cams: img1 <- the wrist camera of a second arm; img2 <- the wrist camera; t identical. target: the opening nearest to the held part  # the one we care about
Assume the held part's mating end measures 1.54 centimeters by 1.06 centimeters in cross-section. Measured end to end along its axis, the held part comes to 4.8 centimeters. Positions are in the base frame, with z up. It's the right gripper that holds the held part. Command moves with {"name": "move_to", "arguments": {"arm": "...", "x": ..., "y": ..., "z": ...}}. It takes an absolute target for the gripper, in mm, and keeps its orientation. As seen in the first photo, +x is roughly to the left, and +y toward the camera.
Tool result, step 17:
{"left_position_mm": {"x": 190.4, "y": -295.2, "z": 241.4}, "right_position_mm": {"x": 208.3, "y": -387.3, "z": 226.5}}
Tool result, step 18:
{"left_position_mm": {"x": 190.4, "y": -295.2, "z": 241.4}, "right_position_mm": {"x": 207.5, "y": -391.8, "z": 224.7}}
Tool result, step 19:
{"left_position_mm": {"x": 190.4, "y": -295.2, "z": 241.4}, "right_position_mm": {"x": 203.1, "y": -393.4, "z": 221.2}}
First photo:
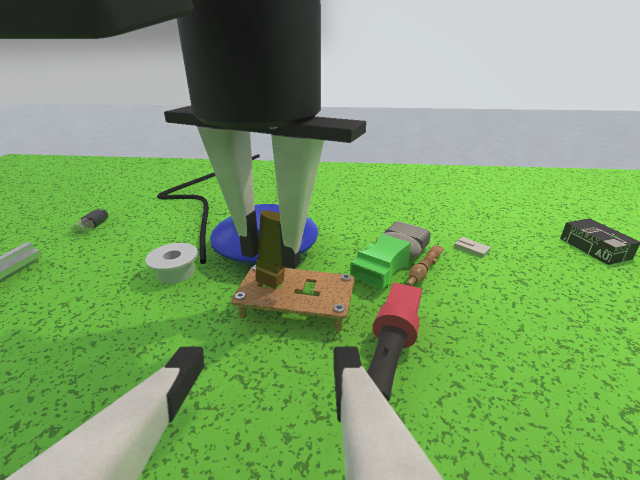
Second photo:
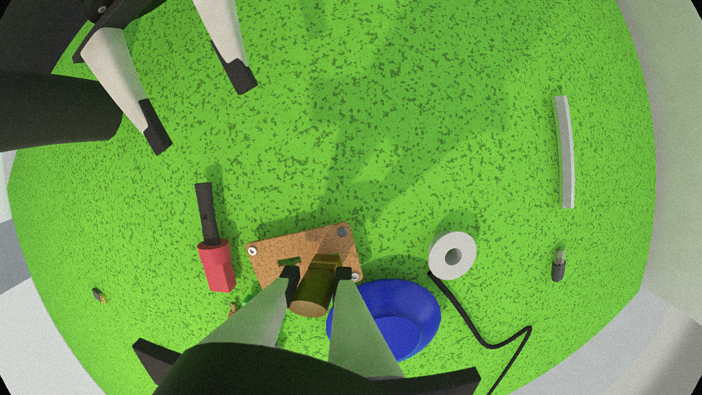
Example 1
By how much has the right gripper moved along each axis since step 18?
{"x": -4.4, "y": -1.6, "z": -3.5}
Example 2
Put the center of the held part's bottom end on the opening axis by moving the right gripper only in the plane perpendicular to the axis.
{"name": "move_to", "arguments": {"arm": "right", "x": 202.7, "y": -395.3, "z": 221.2}}
